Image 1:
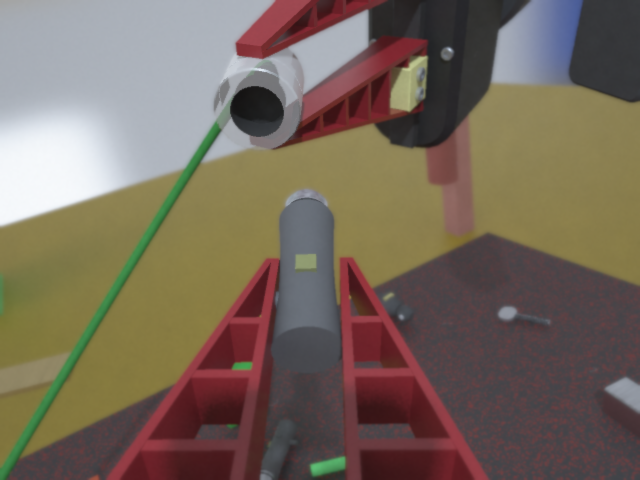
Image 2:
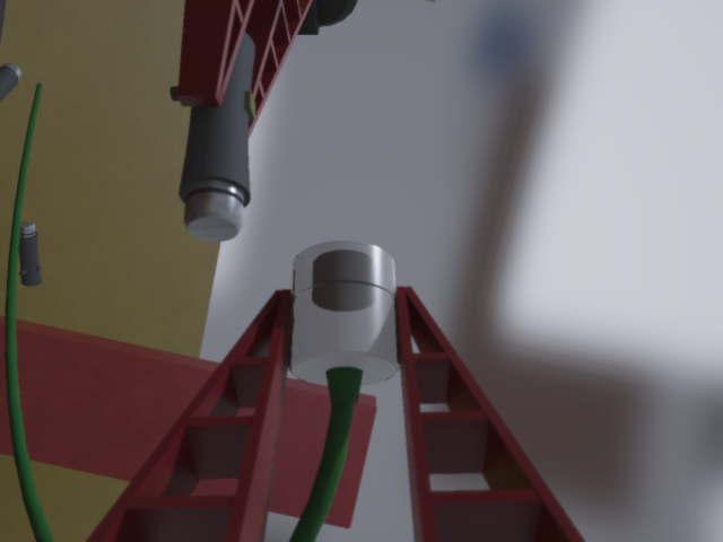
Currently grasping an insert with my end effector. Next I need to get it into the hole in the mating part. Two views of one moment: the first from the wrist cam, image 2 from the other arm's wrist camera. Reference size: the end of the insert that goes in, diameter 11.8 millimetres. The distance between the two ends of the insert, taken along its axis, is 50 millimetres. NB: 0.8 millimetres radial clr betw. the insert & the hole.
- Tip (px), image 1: (306, 204)
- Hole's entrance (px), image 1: (256, 112)
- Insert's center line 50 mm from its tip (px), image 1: (307, 349)
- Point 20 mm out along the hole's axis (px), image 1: (246, 149)
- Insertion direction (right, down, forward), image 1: [0.02, -0.61, 0.80]
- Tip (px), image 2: (213, 230)
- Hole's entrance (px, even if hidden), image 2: (343, 264)
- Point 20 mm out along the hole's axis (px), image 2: (343, 188)
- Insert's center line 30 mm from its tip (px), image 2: (220, 113)
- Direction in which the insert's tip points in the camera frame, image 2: [0.06, 0.90, -0.43]
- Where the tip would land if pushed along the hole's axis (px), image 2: (211, 243)
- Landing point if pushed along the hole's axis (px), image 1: (306, 198)

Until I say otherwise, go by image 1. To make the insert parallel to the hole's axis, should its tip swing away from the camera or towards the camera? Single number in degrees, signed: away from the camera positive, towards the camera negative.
1.7

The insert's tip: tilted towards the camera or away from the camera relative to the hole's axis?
Towards

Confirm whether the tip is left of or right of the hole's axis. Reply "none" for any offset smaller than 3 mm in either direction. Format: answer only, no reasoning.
Right

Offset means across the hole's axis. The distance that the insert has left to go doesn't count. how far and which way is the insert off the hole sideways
16.4 mm right

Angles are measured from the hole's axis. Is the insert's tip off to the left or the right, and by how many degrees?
The left, 2.7°

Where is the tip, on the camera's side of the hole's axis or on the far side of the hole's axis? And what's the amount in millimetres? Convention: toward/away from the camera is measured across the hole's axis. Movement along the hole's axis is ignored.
Far side, 22.9 mm
